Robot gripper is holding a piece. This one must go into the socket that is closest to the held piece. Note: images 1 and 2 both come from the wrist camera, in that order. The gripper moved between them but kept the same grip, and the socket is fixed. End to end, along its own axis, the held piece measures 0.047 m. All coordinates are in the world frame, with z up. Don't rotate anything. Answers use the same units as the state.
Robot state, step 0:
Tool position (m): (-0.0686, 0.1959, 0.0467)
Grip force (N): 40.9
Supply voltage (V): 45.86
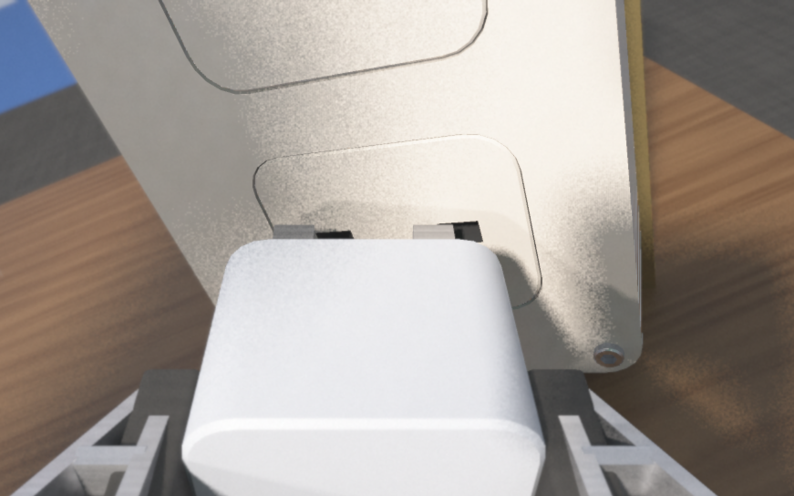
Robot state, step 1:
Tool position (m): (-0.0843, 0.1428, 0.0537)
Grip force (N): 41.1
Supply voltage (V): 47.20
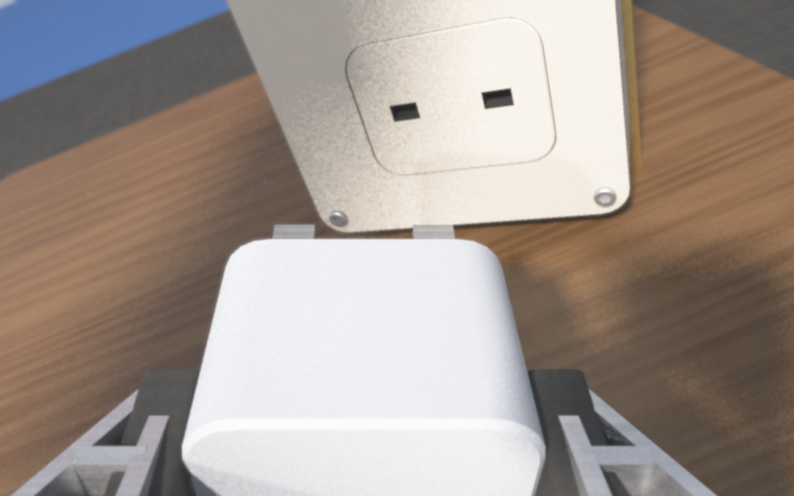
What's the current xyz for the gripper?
(-0.0843, 0.1428, 0.0537)
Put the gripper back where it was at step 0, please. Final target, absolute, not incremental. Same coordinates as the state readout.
(-0.0686, 0.1959, 0.0467)
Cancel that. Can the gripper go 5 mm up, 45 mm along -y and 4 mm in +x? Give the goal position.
(-0.0803, 0.0978, 0.0587)
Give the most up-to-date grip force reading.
41.1 N
